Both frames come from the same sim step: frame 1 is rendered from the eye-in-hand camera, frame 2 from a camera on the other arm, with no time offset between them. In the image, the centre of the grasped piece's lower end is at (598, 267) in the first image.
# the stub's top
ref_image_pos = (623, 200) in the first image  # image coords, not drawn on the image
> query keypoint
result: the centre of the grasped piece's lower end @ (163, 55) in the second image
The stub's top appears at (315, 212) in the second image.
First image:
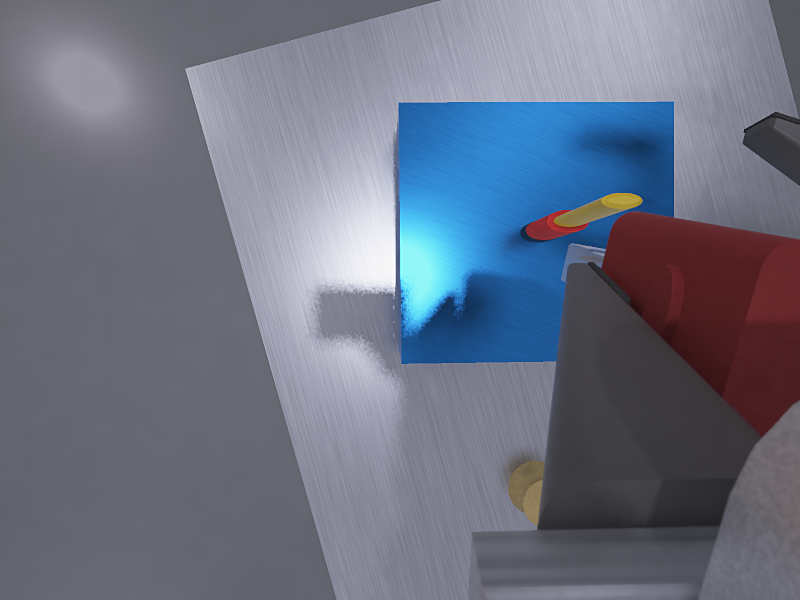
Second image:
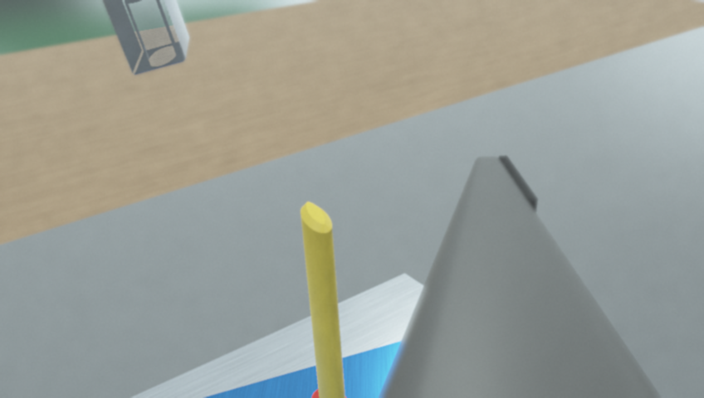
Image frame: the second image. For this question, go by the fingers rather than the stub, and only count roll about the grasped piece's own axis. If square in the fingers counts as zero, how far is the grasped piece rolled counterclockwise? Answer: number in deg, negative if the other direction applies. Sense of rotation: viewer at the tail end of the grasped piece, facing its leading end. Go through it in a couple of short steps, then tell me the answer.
Across its leading end, its midline runs from (137, 62) to (188, 49)
Square in the fingers, that would run from (137, 63) to (188, 47)
So it's rolled about 11° clockwise
=> -11
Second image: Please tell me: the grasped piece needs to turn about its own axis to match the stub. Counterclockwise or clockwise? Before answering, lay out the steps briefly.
Across its leading end, its midline runs from (137, 62) to (188, 49)
Matched to the stub, that would run from (137, 63) to (188, 47)
So it's rolled about 10° clockwise
=> Counterclockwise
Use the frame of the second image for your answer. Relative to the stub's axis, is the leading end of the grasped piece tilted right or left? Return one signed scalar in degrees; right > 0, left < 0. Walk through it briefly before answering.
Leading end at (163, 55)
10 mm back along its center line: (143, 3)
If it were straight, that would be at (153, 1)
The difference has a component of 9.9 px left
At about 5.64 px/mm, that's 9.9 / 5.64 = 1.8 mm
Its tail end leans asin(1.8 / 10) = 10° that way, so its leading end points right
=> +10
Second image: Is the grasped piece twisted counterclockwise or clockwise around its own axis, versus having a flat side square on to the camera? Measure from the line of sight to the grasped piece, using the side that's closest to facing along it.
Clockwise
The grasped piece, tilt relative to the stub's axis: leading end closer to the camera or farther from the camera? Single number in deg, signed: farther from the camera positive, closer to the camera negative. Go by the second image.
+1
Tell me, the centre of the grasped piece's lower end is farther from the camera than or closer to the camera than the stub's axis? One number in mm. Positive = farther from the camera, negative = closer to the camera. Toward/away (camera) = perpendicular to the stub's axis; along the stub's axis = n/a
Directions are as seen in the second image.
+16.0
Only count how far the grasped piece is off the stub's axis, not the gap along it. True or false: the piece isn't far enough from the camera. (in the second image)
False
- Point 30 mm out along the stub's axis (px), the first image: (674, 181)
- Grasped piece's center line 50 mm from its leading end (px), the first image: (712, 308)
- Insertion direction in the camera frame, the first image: [-0.03, -0.02, 1.00]
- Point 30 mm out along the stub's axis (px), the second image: (301, 59)
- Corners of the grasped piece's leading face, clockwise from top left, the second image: (142, 50), (190, 37), (186, 61), (132, 76)
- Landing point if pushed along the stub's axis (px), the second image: (188, 194)
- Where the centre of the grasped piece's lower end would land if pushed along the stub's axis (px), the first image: (561, 271)
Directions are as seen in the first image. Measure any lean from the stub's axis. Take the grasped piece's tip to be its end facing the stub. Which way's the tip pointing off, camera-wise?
Away from the camera.
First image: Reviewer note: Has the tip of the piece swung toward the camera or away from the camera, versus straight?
The tip has swung 3° away from the camera.
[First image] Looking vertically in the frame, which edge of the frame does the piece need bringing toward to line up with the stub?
The top edge
